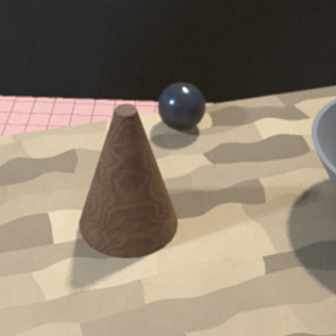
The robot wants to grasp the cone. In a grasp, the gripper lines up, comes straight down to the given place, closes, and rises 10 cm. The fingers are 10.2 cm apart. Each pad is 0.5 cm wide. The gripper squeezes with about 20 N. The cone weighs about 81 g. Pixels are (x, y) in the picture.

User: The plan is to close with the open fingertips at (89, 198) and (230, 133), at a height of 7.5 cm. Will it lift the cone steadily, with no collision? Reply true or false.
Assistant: false
